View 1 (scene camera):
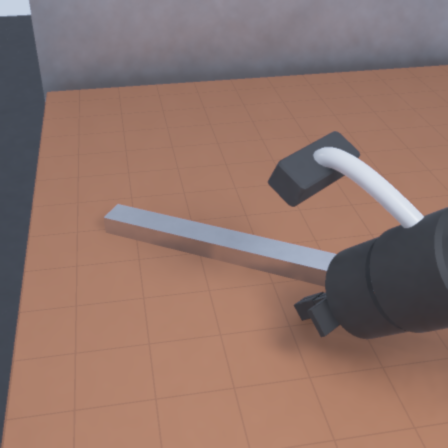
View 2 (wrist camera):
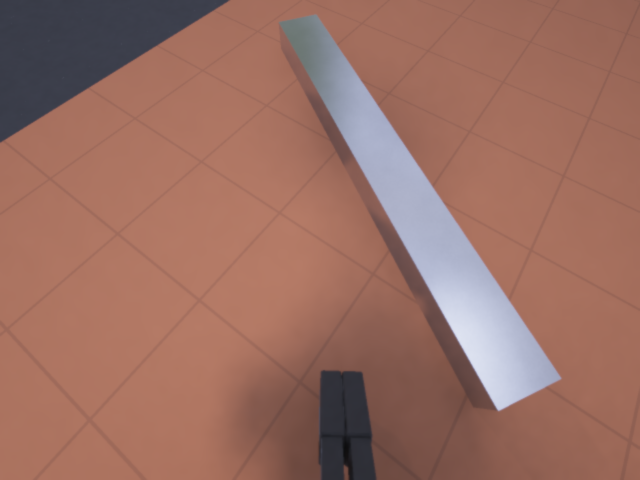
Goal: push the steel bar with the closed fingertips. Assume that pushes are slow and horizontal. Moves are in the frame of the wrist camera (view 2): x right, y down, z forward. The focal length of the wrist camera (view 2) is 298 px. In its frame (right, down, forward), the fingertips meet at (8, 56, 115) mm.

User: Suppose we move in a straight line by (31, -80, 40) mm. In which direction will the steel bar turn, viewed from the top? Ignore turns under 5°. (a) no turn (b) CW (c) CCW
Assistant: c

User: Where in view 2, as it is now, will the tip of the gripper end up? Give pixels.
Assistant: (395, 193)

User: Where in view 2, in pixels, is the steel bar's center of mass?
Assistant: (373, 157)

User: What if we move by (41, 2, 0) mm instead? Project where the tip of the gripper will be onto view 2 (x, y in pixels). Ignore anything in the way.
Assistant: (448, 390)

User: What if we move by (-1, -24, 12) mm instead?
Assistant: (337, 316)
